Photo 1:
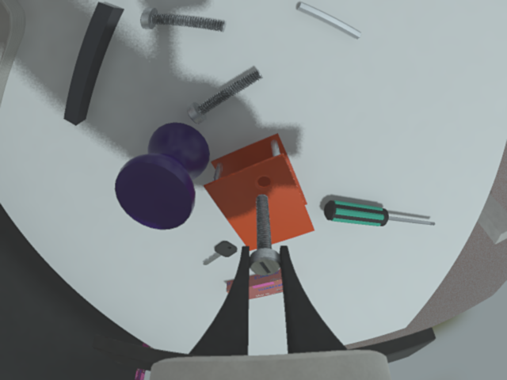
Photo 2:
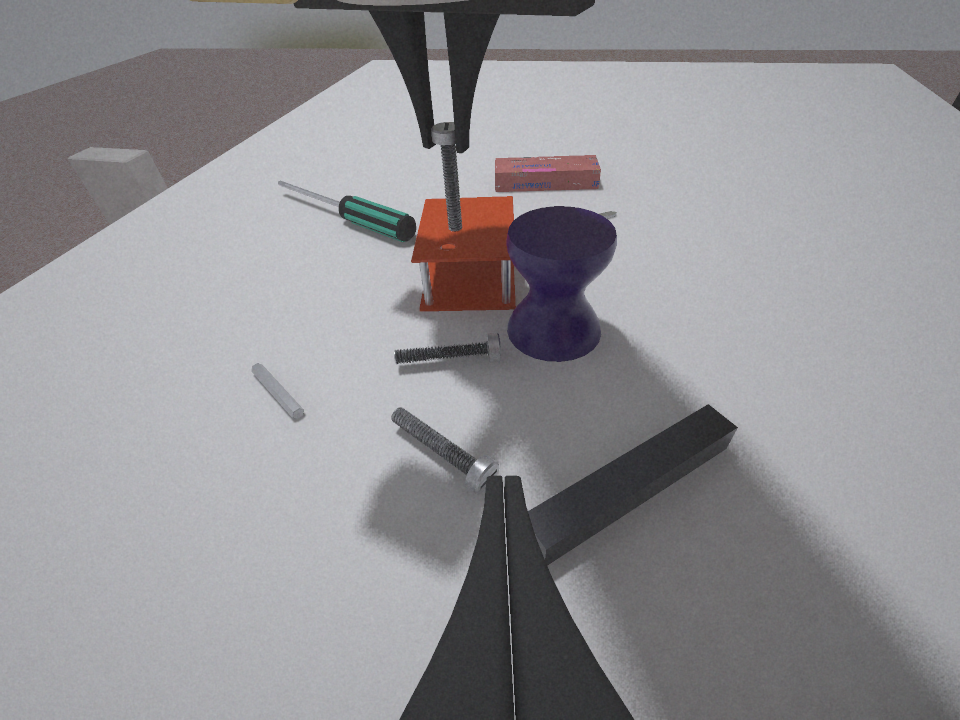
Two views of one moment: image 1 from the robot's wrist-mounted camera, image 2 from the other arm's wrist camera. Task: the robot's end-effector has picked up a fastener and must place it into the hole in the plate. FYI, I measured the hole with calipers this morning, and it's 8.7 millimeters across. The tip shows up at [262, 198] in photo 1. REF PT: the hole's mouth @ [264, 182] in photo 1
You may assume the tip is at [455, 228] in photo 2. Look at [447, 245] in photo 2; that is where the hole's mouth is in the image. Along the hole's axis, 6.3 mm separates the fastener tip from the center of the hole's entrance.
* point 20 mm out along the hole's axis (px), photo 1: [265, 201]
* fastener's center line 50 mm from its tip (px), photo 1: [264, 260]
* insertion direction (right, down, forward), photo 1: [0.00, -0.58, 0.81]
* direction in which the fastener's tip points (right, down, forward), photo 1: [0.00, -0.58, 0.81]
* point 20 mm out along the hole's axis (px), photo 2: [443, 211]
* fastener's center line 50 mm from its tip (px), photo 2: [447, 135]
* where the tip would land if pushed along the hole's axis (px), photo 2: [456, 238]
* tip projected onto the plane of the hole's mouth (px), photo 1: [261, 193]

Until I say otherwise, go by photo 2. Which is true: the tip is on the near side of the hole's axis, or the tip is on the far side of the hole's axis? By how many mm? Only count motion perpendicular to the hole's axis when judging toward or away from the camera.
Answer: far side, 6.3 mm

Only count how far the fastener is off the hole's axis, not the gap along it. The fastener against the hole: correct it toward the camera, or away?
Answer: toward the camera

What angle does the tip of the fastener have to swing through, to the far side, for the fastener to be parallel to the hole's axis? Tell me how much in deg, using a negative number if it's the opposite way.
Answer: 0

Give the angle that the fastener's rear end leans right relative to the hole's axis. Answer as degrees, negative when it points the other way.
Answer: 0

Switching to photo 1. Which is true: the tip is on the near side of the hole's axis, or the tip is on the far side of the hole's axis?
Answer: far side
